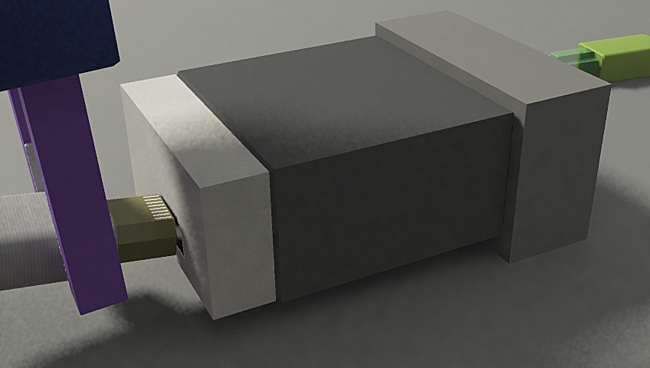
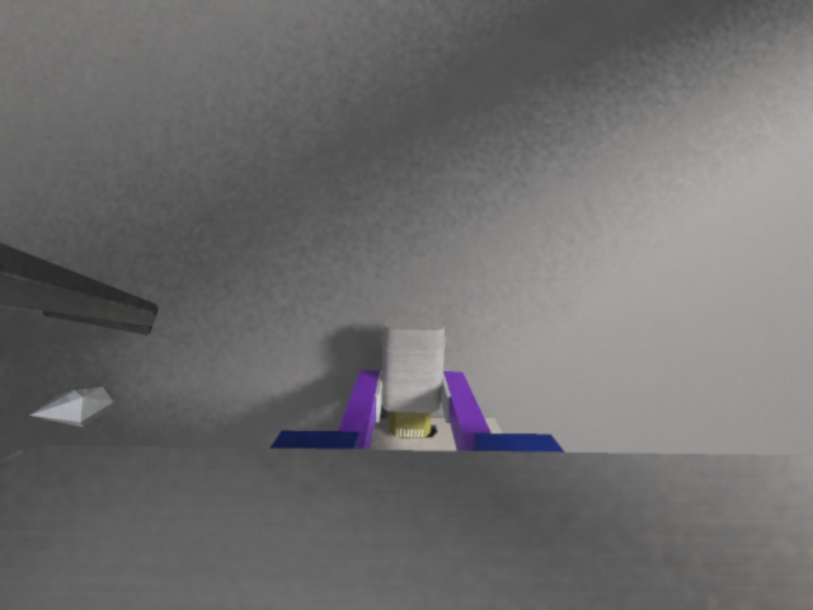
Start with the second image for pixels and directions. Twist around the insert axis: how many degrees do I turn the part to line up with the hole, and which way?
2.5°, counterclockwise

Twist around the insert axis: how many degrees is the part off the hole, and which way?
2.5°, clockwise

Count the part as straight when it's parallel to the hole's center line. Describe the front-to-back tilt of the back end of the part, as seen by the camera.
Leaning toward the camera

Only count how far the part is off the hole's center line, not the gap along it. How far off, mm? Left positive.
2.6 mm

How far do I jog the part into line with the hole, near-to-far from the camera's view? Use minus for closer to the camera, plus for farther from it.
+2.5 mm

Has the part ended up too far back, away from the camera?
No

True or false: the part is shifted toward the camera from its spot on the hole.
True
